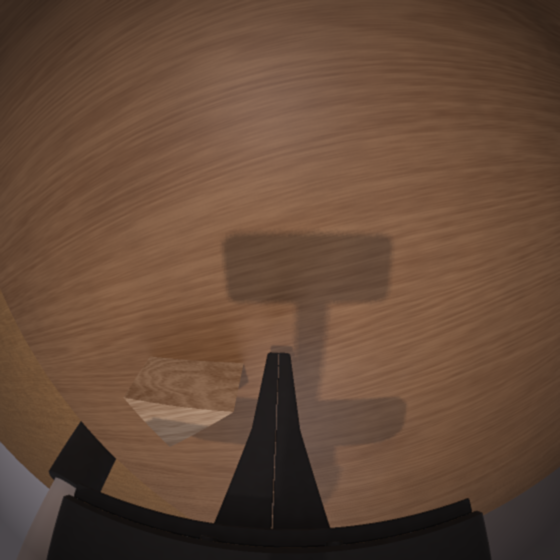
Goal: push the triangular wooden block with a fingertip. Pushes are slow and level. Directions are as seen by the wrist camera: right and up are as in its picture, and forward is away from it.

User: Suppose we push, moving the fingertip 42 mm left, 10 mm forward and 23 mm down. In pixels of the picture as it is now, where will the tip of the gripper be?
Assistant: (200, 387)

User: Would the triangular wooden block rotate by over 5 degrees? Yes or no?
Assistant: Yes
